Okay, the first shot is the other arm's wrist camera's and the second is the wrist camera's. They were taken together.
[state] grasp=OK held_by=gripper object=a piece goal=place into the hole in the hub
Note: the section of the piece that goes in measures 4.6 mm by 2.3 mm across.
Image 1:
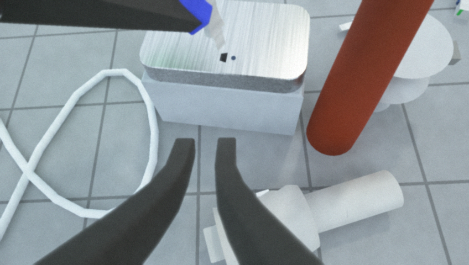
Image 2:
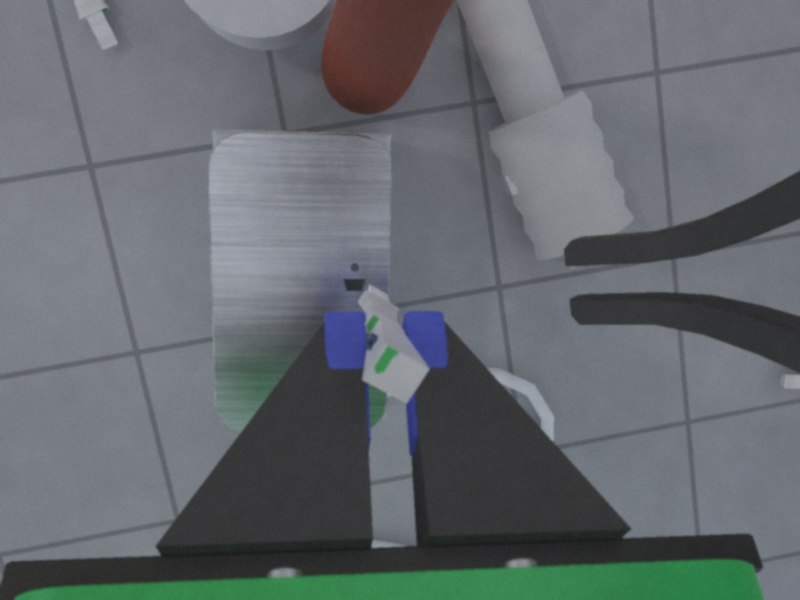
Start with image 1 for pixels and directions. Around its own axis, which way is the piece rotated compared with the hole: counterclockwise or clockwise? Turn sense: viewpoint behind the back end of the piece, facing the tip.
clockwise

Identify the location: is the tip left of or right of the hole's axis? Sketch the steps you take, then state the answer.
Tip at [219, 46], hole at [223, 57]
Gap along the axis ≈ 11.9 mm
Pushed straight in, it lands at [222, 65]
Its miss has a component of 2.2 px left
Scale that way ≈ 2.4 px/mm
Offset = 2.2 / 2.4 = 0.9 mm
So: left

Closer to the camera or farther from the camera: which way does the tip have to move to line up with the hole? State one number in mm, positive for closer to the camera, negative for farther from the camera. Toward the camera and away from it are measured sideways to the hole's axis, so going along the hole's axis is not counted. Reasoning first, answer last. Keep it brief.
Tip at [219, 46], hole at [223, 57]
Gap along the axis ≈ 11.9 mm
Pushed straight in, it lands at [222, 65]
Its miss has a component of 8.0 px closer to the camera
Scale that way ≈ 1.93 px/mm
Offset = 8.0 / 1.93 = 4.1 mm
So: -4.1

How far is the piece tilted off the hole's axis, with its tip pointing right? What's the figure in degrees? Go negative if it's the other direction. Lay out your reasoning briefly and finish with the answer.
Tip at [219, 46]
10 mm back along its center line: [214, 27]
If it were straight, that would be at [216, 27]
The difference has a component of 2.8 px left
At about 2.84 px/mm, that's 2.8 / 2.84 = 1.0 mm
Its back end leans asin(1.0 / 10) = 6° that way, so its tip points right
So: +6

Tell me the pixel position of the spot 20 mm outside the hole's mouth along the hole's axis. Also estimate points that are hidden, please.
[218, 22]

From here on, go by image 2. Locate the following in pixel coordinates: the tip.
[375, 293]

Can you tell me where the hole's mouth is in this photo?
[354, 284]

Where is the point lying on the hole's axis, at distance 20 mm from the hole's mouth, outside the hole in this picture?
[357, 301]

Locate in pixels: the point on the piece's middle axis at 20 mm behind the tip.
[382, 322]

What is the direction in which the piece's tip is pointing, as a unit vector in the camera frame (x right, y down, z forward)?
[-0.10, -0.28, 0.95]

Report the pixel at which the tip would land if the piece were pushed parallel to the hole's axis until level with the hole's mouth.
[372, 283]

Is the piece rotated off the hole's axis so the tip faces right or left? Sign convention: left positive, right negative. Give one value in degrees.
+1

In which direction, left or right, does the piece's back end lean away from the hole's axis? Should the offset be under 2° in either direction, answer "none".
none

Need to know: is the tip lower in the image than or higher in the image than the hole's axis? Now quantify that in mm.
0.2 mm higher

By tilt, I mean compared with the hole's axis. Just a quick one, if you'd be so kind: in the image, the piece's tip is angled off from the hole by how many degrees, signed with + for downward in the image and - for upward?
-6°

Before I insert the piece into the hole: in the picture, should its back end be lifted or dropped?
Lifted

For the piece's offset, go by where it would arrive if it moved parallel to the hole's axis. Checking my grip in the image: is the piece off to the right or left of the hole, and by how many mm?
Right, 4.2 mm

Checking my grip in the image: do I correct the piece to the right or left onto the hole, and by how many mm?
Left, 4.2 mm
